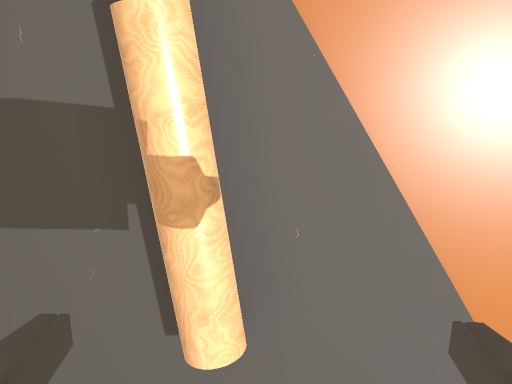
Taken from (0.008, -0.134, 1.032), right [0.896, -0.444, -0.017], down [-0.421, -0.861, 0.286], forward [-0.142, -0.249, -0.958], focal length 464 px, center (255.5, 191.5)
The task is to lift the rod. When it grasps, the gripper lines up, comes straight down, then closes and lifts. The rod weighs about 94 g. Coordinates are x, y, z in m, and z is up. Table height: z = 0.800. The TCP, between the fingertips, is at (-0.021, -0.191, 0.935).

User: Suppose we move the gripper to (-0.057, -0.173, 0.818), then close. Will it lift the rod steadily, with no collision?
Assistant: Yes

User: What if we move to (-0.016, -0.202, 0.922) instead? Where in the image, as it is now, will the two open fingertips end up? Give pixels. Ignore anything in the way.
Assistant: (127, 326) and (463, 333)

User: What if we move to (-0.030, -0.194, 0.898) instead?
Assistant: (101, 279) and (383, 285)
